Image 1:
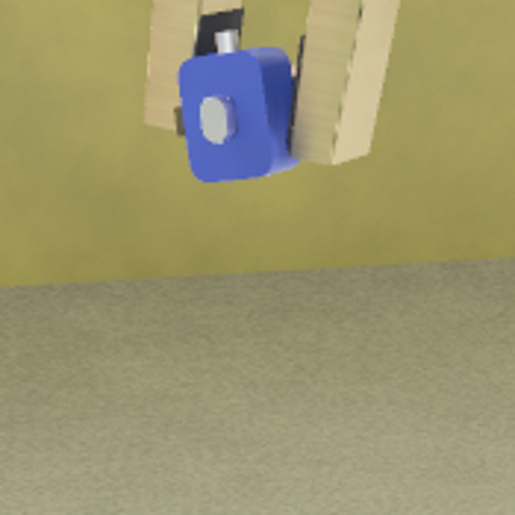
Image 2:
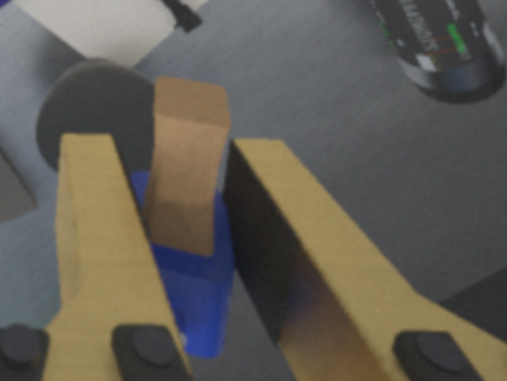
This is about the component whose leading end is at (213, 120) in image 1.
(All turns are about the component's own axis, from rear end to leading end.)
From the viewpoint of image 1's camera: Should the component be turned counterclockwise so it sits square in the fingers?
No
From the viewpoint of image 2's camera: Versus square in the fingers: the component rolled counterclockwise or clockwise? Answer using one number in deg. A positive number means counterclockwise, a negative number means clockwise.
-17
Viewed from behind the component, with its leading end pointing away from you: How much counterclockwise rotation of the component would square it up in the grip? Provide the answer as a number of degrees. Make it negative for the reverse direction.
17
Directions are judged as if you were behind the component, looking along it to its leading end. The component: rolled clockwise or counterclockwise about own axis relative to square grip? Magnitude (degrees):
17° clockwise
